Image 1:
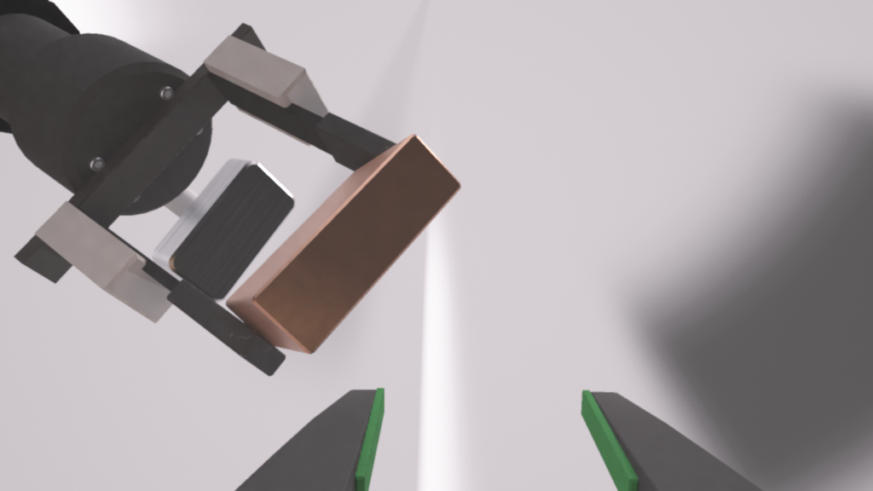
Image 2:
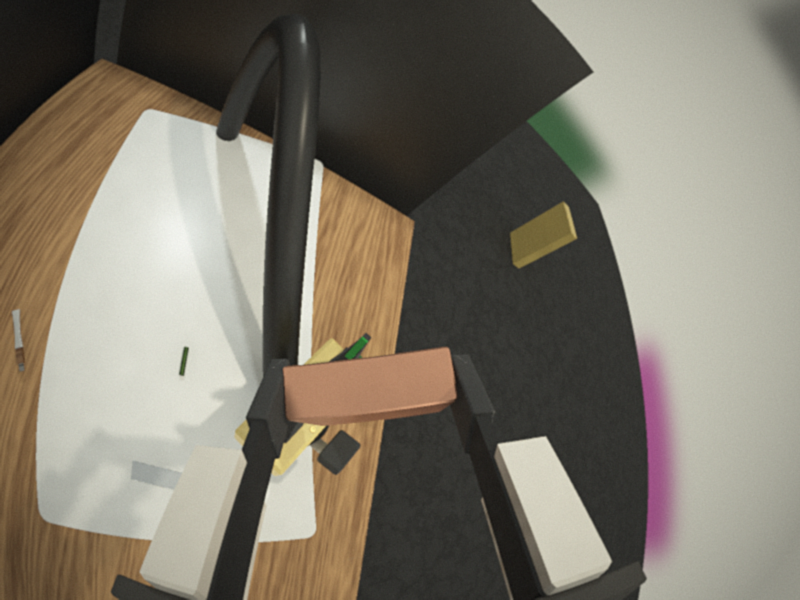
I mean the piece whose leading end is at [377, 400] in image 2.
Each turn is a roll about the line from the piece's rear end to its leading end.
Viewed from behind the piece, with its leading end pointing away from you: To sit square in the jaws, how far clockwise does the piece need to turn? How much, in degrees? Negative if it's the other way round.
+5
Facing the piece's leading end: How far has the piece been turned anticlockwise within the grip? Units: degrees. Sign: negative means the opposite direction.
-5
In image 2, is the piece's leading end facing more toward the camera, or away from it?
Away
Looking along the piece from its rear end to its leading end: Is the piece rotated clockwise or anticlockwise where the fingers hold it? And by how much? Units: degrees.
Anticlockwise, 5°
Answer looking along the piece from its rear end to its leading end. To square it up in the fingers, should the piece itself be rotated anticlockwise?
No
